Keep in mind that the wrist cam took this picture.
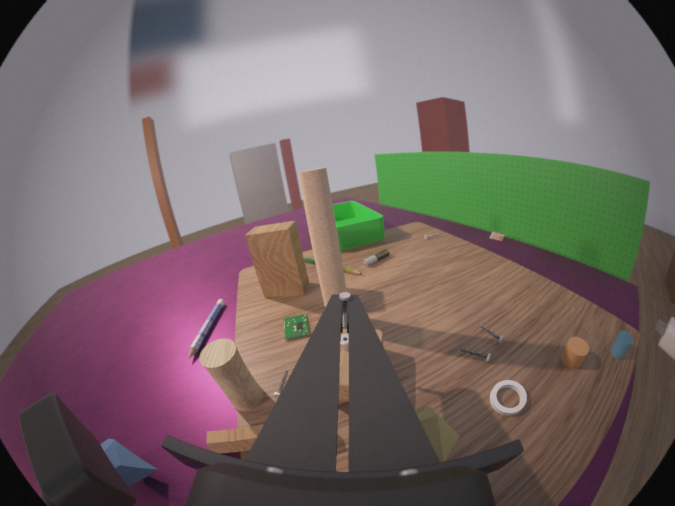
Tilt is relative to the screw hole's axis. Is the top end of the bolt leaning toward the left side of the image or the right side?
Right side
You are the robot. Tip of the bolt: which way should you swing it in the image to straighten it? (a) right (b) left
a
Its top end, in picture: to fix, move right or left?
left
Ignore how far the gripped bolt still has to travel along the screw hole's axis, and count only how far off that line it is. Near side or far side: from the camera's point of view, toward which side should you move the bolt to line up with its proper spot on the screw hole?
Far side
